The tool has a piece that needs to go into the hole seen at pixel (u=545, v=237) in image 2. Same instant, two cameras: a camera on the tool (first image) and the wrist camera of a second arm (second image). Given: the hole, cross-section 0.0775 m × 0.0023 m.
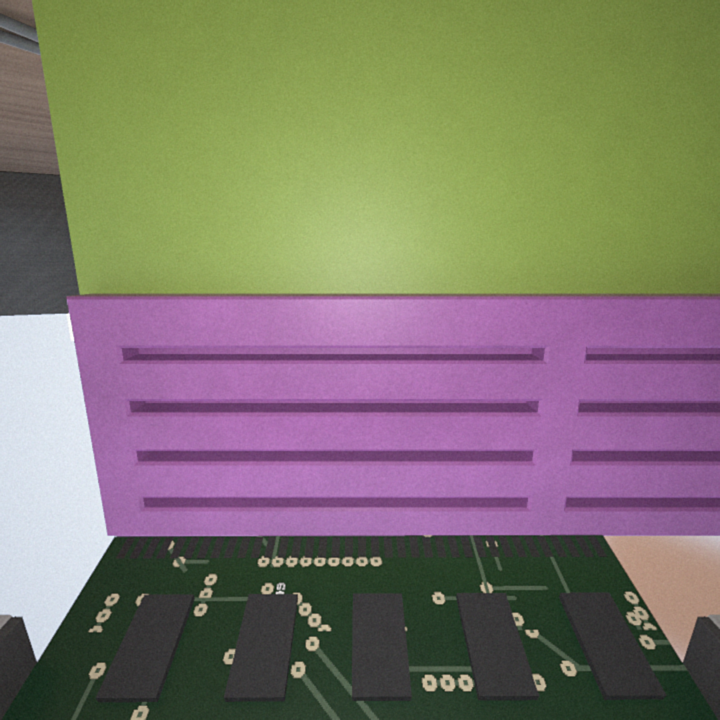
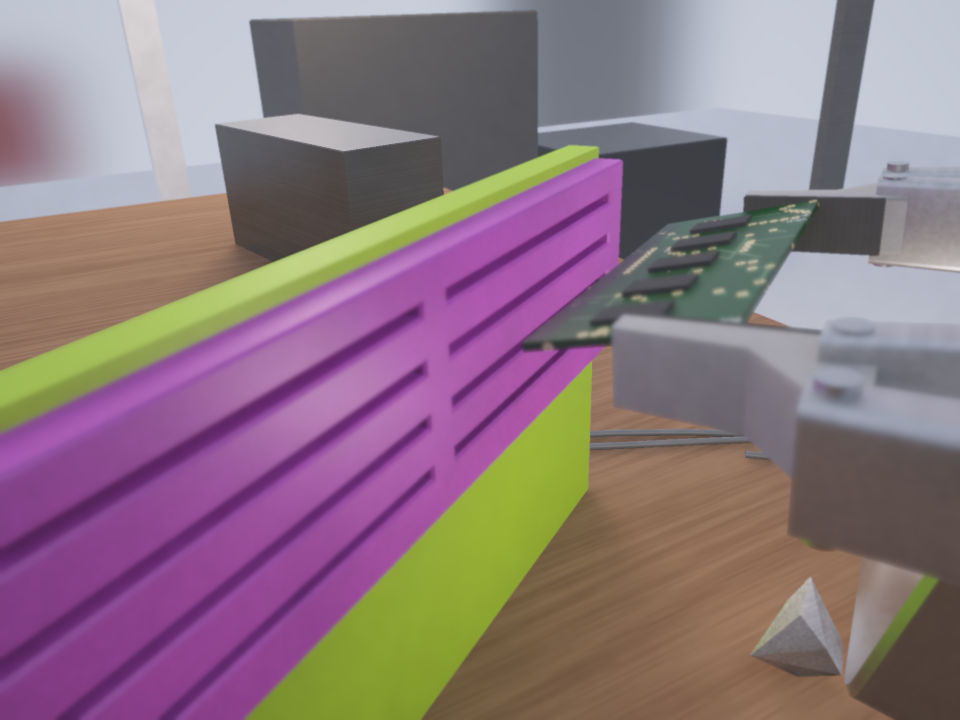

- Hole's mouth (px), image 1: (335, 504)
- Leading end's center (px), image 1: (359, 537)
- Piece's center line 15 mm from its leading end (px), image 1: (359, 641)
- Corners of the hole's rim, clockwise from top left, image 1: (146, 499), (524, 499), (523, 509), (148, 509)
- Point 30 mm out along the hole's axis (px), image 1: (321, 641)
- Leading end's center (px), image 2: (609, 275)
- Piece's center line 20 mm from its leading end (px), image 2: (711, 262)
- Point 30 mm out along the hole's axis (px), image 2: (688, 254)
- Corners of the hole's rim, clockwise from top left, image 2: (450, 287), (609, 194), (609, 203), (451, 300)
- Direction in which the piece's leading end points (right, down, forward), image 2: [-0.84, 0.06, 0.54]
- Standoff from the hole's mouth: 16.1 mm
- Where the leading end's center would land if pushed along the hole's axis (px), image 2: (535, 265)
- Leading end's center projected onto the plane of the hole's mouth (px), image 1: (359, 483)
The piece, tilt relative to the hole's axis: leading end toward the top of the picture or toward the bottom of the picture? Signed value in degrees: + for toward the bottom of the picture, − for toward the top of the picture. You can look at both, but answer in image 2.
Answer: 14.1
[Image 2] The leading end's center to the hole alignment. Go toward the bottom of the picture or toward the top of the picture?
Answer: Up
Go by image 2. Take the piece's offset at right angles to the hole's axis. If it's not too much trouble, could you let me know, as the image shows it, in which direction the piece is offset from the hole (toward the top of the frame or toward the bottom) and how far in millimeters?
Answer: Toward the bottom of the frame, 5.9 mm
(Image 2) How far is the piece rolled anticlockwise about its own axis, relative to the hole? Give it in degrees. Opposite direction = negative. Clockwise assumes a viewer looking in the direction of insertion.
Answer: 0.0
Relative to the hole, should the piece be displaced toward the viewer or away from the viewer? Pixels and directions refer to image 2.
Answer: Away from the viewer
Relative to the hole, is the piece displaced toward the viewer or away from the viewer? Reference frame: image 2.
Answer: Toward the viewer
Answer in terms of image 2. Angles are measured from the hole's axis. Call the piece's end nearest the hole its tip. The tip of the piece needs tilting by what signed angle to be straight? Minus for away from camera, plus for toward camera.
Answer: +5.1°
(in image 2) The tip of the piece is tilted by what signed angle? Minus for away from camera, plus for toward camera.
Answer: -5.1°
